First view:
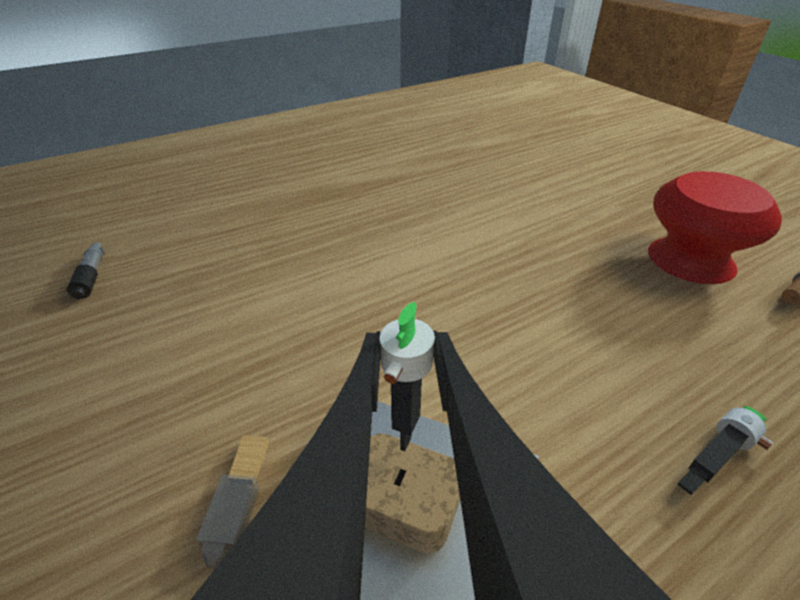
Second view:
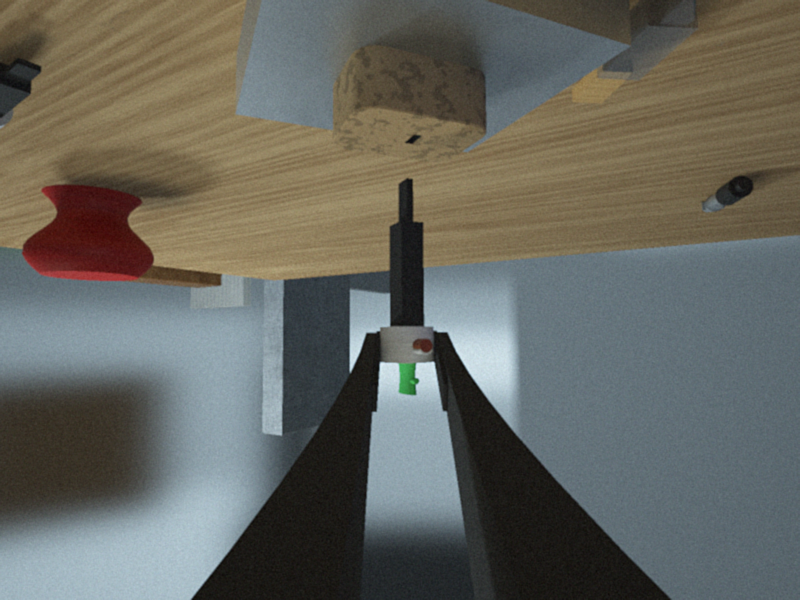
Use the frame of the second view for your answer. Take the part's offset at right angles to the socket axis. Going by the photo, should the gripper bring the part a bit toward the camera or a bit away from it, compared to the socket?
A bit toward the camera, 7.8 mm.
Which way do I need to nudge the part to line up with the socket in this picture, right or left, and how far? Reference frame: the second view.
Right, 2.6 mm
